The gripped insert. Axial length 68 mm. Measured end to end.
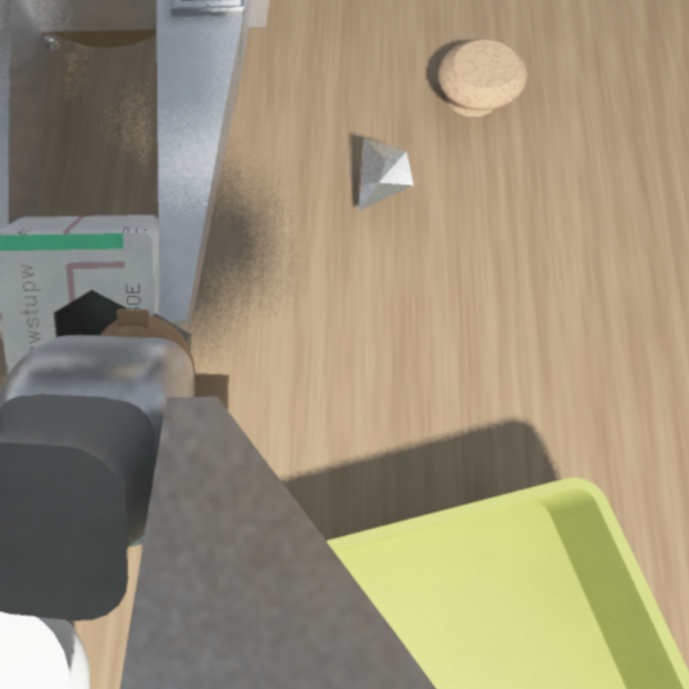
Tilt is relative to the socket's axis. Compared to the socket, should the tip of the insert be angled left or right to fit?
Left.

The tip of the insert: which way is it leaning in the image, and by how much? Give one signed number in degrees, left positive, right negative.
-8°

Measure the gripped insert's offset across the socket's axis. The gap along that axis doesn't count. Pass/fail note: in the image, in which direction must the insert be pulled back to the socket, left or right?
Left
